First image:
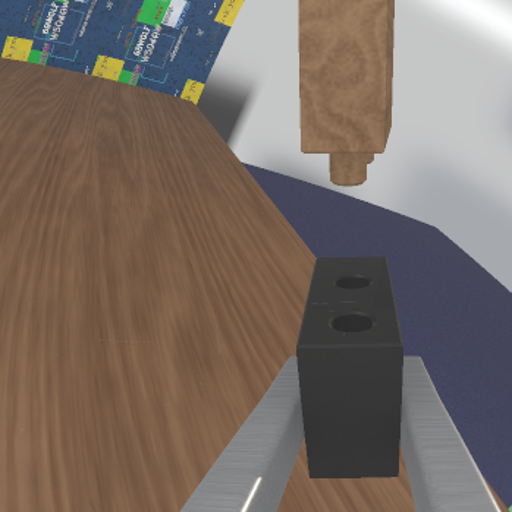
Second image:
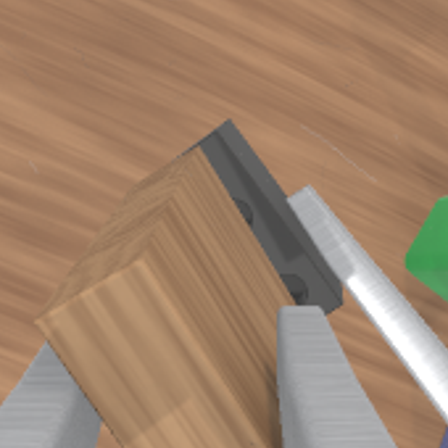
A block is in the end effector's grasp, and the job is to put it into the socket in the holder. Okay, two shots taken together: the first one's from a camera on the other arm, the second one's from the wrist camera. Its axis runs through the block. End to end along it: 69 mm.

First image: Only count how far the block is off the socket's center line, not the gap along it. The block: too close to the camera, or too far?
Too far
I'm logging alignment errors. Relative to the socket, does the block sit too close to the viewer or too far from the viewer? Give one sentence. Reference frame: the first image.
It sits too far from the viewer.
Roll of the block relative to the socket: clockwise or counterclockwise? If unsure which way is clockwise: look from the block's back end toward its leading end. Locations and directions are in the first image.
Clockwise
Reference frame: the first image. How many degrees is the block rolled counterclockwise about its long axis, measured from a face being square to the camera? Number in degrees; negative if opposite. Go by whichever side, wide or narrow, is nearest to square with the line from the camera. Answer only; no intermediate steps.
-6
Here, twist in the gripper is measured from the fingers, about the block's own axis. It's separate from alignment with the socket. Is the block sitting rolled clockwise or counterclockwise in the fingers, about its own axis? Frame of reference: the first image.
Counterclockwise
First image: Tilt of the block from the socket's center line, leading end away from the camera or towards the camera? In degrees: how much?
Away, 4°
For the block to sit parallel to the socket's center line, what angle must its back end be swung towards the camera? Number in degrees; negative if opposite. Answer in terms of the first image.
-4
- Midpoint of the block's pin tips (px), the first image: x=353, y=171
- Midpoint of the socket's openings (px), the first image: x=352, y=299
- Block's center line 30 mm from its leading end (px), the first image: x=355, y=10
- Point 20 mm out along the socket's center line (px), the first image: x=350, y=190
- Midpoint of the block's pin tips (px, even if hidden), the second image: x=223, y=241
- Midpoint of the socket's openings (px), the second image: x=260, y=256
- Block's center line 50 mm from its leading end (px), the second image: x=199, y=357
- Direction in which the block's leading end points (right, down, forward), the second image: [0.07, -0.35, 0.93]
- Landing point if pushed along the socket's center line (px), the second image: x=234, y=217
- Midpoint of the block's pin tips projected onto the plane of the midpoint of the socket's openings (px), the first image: x=355, y=281
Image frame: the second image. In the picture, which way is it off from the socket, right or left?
left
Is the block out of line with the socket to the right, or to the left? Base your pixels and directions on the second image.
left
